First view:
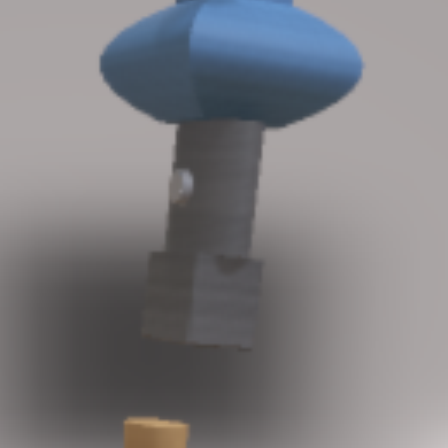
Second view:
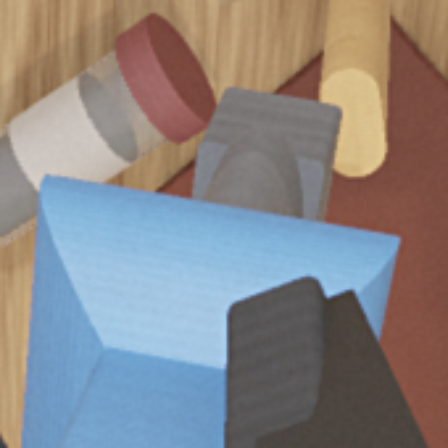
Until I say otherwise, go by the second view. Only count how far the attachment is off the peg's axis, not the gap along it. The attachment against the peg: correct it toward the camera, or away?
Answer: toward the camera
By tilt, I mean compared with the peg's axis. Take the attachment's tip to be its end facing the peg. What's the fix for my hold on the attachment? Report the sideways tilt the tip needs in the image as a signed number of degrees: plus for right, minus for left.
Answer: -5°
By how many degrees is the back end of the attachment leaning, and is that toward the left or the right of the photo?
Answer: 5°, toward the left.
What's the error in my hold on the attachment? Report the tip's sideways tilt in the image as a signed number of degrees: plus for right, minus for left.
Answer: 5°
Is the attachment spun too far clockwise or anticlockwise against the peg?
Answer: clockwise
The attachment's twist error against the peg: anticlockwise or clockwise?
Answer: The twist error is clockwise.
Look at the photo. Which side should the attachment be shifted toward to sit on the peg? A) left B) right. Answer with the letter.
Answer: B
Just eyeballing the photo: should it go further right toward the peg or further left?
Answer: It should go further right.
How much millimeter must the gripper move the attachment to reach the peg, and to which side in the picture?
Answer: 7.2 mm to the right
